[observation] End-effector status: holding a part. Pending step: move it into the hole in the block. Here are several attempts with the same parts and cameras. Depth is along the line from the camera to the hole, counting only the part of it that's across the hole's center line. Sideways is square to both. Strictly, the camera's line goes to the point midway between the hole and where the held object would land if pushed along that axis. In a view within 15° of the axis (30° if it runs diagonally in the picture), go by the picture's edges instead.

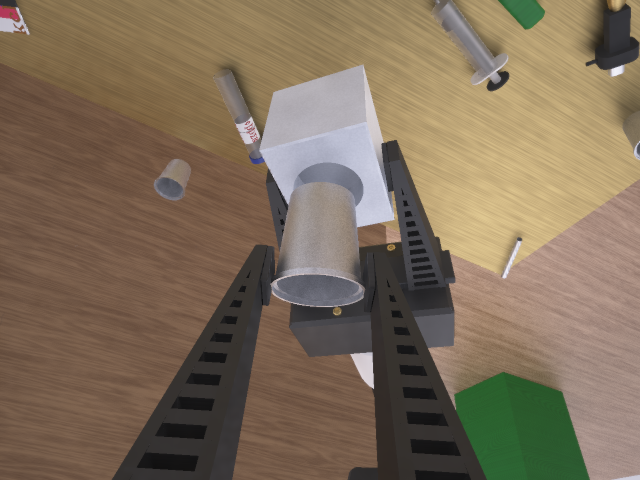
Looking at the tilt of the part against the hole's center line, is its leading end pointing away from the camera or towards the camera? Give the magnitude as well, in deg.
15° towards

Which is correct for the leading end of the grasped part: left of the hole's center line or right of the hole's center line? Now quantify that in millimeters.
2.2 mm left

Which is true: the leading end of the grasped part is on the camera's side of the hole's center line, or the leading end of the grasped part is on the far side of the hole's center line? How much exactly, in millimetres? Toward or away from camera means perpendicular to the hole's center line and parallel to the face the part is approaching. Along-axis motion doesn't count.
1.4 mm to the camera's side
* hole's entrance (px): (328, 191)

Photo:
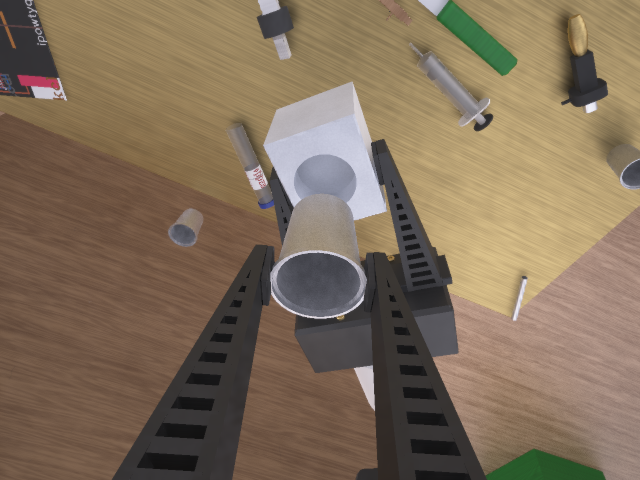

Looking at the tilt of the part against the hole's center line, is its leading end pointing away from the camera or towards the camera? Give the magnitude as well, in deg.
3° towards

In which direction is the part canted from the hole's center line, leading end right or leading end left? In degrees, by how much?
0°

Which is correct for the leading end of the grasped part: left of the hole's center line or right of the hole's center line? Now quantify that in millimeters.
0.1 mm left

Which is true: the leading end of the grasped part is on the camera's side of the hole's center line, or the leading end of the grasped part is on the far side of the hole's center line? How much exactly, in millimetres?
2.9 mm to the far side
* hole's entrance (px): (325, 183)

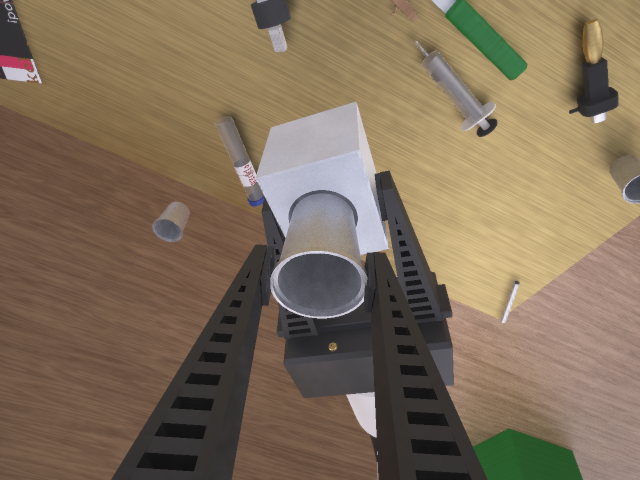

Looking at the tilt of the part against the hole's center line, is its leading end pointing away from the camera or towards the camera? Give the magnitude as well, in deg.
0°

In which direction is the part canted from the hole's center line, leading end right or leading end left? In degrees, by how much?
0°

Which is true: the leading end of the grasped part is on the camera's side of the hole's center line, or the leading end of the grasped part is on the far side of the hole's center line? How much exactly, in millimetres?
0.6 mm to the camera's side
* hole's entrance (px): (323, 219)

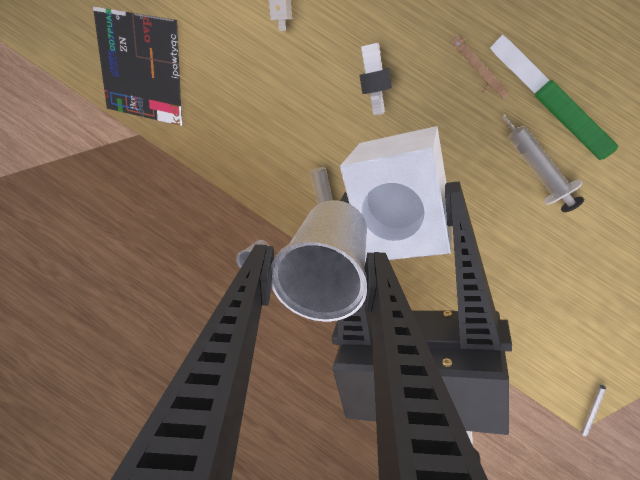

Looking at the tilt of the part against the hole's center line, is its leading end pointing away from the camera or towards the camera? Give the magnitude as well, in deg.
4° towards

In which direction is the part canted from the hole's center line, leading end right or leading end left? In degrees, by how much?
6° left

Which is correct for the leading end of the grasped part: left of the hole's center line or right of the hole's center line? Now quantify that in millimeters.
19.3 mm left
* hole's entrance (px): (392, 212)

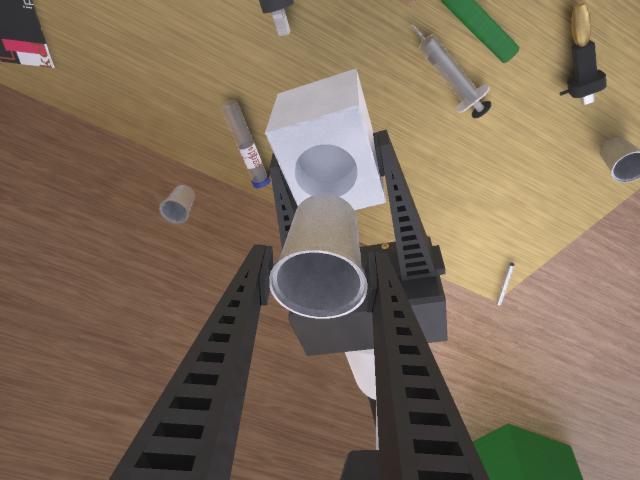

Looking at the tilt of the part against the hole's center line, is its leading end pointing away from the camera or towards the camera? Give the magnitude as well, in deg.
0°

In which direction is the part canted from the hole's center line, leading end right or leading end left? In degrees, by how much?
2° right

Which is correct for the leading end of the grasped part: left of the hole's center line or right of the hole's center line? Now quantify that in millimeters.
1.0 mm right

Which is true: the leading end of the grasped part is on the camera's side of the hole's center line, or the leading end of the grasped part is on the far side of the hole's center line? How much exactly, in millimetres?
5.5 mm to the far side
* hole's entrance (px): (325, 173)

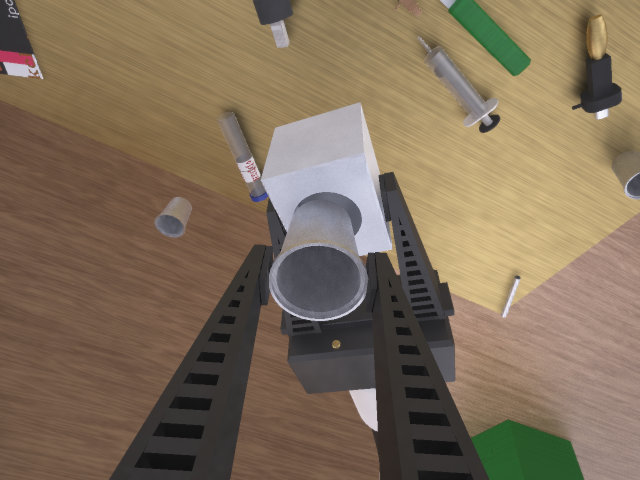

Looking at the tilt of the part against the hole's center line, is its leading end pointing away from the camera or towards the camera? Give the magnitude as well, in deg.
9° away

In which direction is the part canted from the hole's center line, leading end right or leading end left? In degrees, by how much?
1° left

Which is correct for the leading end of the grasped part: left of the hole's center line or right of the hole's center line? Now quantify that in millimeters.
2.5 mm left

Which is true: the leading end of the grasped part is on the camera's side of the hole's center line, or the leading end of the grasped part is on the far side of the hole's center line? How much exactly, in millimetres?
2.0 mm to the far side
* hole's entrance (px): (327, 220)

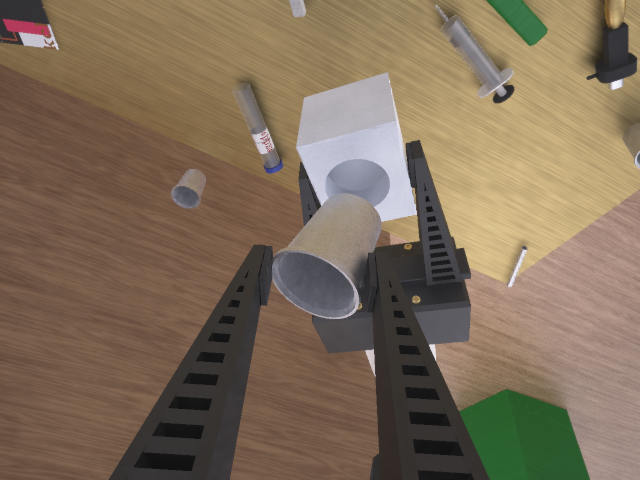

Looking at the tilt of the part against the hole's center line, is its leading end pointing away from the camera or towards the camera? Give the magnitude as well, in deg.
2° away

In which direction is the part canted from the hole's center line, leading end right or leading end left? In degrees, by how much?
21° right

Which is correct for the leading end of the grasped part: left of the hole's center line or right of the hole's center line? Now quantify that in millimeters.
2.7 mm left

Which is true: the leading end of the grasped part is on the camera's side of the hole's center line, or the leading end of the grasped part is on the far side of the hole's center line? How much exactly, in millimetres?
0.3 mm to the camera's side
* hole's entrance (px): (357, 186)

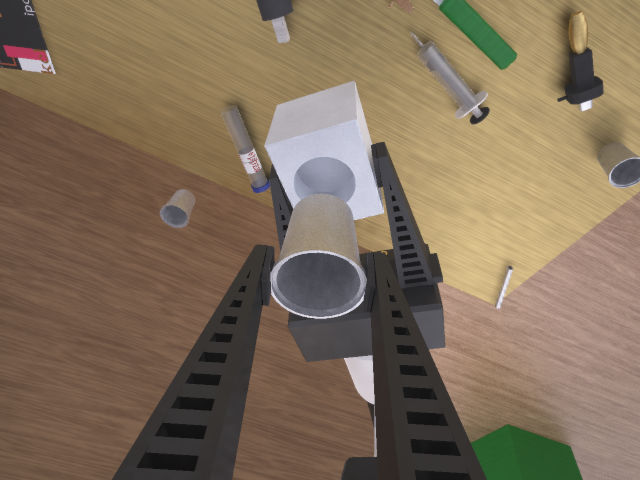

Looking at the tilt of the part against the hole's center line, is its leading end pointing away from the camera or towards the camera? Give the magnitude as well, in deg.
0°

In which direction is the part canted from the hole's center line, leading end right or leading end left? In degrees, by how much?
0°

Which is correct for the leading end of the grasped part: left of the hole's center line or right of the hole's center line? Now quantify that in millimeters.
0.0 mm

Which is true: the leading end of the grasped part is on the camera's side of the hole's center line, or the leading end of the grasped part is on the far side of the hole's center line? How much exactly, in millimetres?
0.0 mm
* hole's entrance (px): (324, 184)
